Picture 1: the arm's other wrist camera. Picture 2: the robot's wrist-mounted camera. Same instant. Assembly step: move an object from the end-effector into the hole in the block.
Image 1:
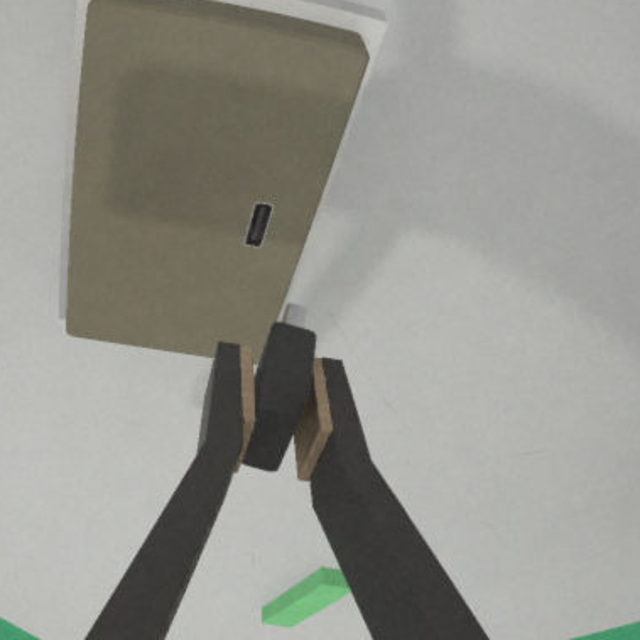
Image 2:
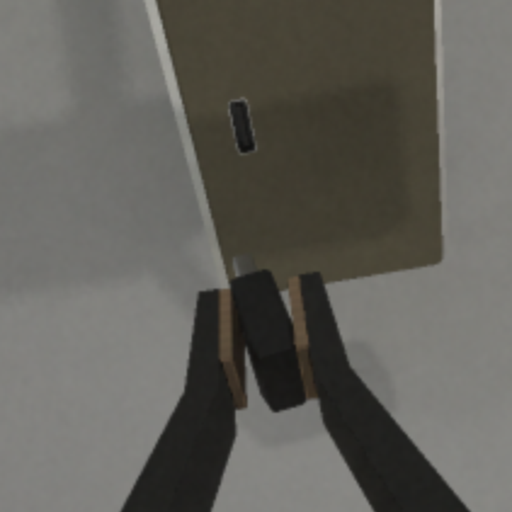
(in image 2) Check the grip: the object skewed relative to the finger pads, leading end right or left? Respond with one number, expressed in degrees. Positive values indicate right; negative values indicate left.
-10
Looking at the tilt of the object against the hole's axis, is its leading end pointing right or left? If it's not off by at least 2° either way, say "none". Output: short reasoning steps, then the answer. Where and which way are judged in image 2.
Leading end at [247, 280]
30 mm back along its center line: [279, 371]
If it were straight, that would be at [250, 366]
The difference has a component of 29.5 px right
At about 5.18 px/mm, that's 29.5 / 5.18 = 5.7 mm
Its tail end leans asin(5.7 / 30) = 11° that way, so its leading end points left
So: Left
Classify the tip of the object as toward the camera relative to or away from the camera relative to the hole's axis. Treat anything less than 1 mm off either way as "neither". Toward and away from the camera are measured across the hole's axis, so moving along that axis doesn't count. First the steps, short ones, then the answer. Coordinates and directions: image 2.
Image 2: leading end at [247, 280], hole at [242, 127]
Image 1: leading end at [288, 331], hole at [258, 225]
Let g be the gap along the axis, d the offset away from image 2's camera, and s the offset to the right in image 2
s ≈ 0.1 mm
In image 2 it looks 34.5 mm out along the axis: 0.34 g + 0.94 d = 34.5
In image 1 it looks 23.1 mm out along the axis: 0.6 g - 0.73 d - 0.32 s = 23.1
Solving: g = 57.8 mm, d = 15.8 mm
So: Away
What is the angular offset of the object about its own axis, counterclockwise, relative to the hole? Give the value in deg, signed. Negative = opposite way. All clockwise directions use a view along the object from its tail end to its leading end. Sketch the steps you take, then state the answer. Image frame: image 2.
Across its leading end, its midline runs from [238, 283] to [257, 278]
Matched to the hole, that would run from [238, 283] to [257, 278]
So it's rolled about 0°
So: 0
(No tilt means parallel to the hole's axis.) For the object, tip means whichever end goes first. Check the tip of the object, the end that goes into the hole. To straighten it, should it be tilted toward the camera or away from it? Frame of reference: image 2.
Away from it
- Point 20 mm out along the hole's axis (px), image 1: [259, 269]
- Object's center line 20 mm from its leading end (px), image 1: [277, 394]
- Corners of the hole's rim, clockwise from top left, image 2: [228, 102], [245, 99], [255, 150], [239, 153]
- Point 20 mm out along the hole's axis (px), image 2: [243, 153]
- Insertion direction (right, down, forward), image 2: [0.02, -0.55, 0.83]
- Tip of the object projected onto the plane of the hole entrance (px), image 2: [244, 176]
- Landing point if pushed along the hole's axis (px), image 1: [279, 184]
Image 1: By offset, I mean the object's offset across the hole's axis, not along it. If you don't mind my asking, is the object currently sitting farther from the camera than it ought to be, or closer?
closer
